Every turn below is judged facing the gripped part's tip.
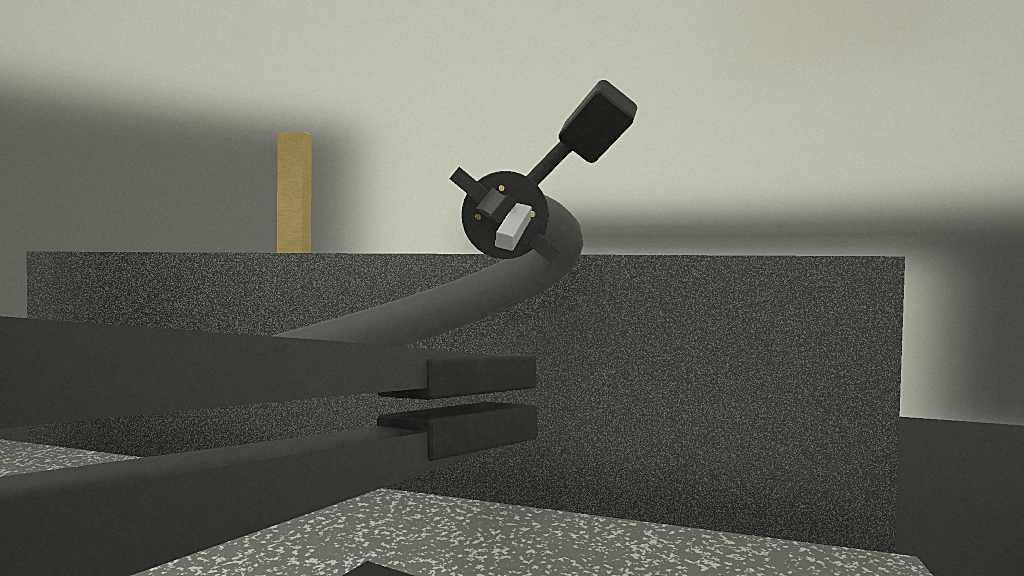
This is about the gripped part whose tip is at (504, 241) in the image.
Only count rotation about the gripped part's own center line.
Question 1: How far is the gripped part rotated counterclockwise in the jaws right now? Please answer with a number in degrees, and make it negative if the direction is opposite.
32
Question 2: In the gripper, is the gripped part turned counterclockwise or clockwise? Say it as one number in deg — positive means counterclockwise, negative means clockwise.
32
